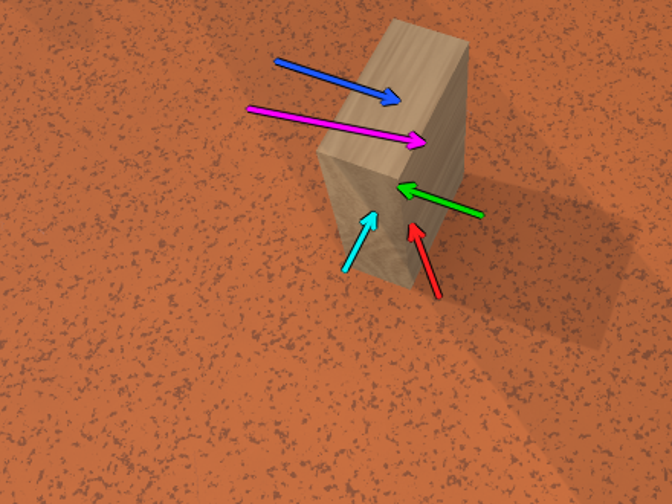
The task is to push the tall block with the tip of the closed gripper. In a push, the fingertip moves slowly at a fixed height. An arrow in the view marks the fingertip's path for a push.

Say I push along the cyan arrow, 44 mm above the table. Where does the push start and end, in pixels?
From [344, 270] to [373, 214]

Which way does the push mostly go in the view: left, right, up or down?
up

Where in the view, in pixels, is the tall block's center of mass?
[402, 166]

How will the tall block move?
It slides along with almost no turn.
